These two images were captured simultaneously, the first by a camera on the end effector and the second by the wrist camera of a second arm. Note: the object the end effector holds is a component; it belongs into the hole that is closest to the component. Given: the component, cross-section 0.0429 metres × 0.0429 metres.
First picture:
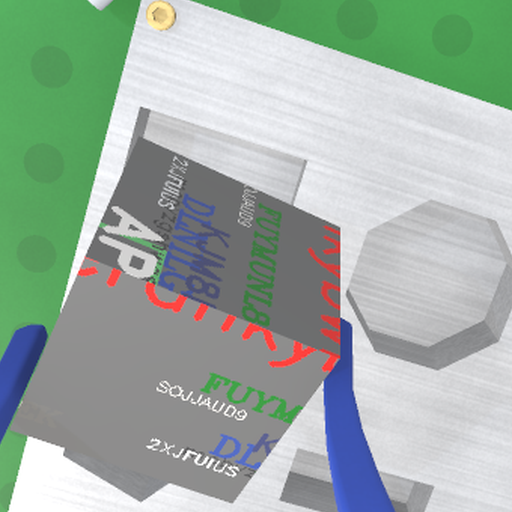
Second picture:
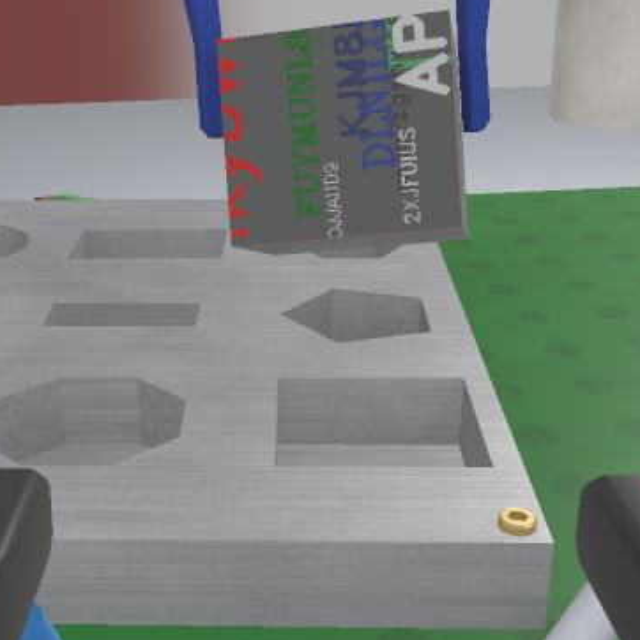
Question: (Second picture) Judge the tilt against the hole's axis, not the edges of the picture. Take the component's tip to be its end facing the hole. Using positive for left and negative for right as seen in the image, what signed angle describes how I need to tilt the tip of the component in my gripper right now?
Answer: 6°
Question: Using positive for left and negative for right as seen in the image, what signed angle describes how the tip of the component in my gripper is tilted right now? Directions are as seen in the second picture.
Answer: -6°
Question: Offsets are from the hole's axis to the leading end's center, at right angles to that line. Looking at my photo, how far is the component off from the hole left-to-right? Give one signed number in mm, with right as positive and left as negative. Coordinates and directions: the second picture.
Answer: -5.0 mm
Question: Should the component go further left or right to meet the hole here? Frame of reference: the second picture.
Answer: right
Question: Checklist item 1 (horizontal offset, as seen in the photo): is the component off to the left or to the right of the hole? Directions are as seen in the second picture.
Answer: Left
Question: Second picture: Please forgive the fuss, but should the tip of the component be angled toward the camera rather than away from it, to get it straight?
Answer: No
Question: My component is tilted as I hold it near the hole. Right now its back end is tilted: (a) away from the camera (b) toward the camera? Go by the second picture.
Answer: a
